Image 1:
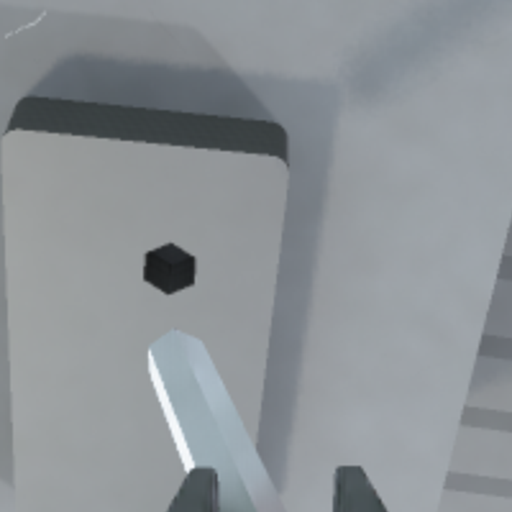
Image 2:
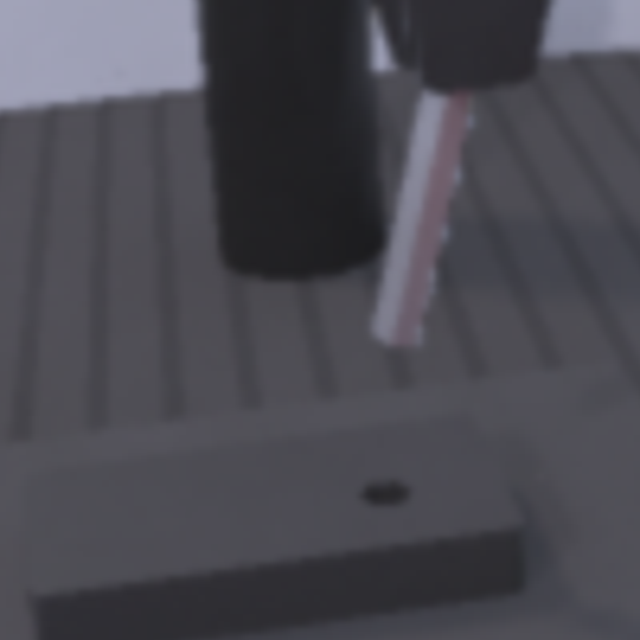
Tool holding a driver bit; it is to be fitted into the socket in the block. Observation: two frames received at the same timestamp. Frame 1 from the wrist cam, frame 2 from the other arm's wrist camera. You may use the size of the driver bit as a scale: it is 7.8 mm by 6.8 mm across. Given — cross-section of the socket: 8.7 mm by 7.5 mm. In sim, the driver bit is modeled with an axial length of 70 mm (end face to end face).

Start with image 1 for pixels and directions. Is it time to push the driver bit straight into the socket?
Not yet. Tilt the driver bit's tail end 11 degrees to the left and 12 degrees further from the camera, pivoting on its tip. Roll it 7 degrees clockwise, as seen from its tail end. Shift the driver bit 2 mm to the left and 3 mm further from the camera. Then slide it straight in.

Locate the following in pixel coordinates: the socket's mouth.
(169, 269)

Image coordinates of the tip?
(175, 356)

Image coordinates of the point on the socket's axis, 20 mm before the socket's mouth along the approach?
(160, 342)

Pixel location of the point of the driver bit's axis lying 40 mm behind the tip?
(239, 504)

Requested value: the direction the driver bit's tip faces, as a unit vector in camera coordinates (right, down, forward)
[-0.23, -0.49, 0.84]

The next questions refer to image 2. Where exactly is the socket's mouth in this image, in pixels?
(386, 493)

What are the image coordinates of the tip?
(396, 335)

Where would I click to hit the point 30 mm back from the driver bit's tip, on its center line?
(434, 161)

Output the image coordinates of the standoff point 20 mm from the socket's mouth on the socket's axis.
(378, 377)

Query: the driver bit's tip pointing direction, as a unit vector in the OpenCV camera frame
[-0.17, 0.75, 0.64]

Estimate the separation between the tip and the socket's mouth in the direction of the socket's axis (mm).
28 mm

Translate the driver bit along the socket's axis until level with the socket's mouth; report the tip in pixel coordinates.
(407, 497)

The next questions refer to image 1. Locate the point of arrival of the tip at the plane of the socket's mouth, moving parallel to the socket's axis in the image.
(185, 252)

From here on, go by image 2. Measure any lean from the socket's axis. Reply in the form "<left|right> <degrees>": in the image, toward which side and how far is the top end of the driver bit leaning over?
right 13

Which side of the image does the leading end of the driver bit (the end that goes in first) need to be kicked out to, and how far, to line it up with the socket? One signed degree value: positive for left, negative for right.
-13°
